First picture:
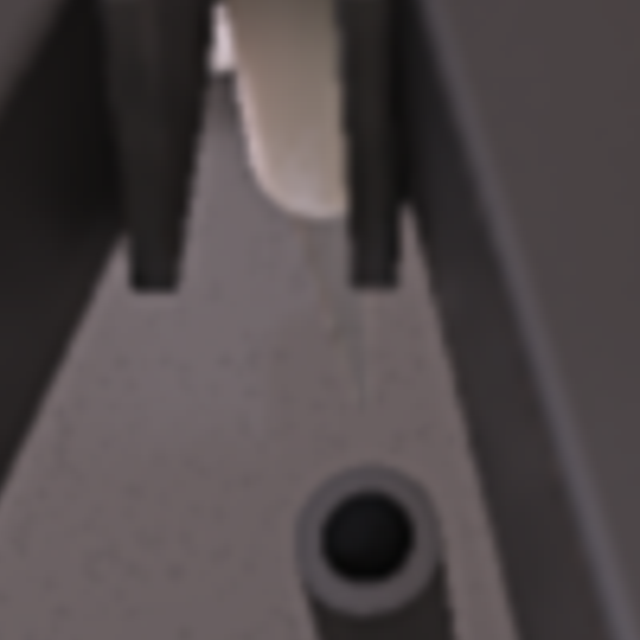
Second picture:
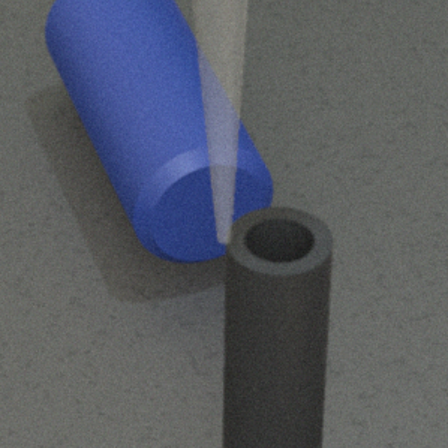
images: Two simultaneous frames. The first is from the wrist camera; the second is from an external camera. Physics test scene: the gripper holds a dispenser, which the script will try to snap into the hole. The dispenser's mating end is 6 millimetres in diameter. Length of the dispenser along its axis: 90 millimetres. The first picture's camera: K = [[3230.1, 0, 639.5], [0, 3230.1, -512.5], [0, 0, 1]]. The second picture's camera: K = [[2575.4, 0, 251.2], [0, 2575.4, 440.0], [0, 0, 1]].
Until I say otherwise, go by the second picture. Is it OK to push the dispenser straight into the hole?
No. Shift the dispenser 5 mm right and 6 mm away from the camera. Then guide it straight in.
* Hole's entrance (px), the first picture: (367, 537)
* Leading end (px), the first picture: (364, 404)
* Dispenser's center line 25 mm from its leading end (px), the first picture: (339, 248)
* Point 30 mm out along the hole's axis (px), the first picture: (337, 380)
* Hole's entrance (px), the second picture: (279, 240)
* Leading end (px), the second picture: (224, 239)
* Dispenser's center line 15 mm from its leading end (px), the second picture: (221, 110)
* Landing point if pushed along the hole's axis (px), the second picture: (223, 277)
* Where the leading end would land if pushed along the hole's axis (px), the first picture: (369, 427)

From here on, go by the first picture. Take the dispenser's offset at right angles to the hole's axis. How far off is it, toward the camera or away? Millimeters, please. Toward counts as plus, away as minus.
-8 mm

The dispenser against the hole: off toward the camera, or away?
away
